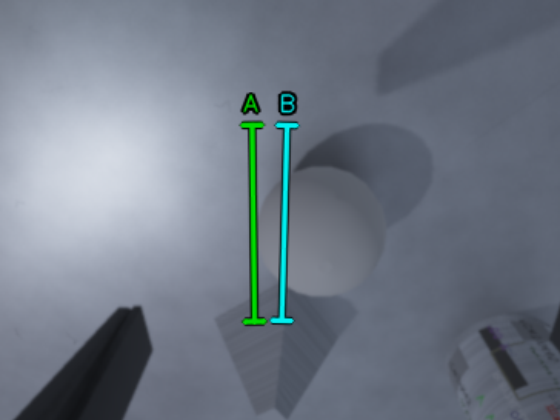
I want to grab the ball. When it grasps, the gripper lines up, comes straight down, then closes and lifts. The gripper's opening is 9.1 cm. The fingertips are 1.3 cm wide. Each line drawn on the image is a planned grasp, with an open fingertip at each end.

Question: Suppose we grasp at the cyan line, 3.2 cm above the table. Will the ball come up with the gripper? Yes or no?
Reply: Yes
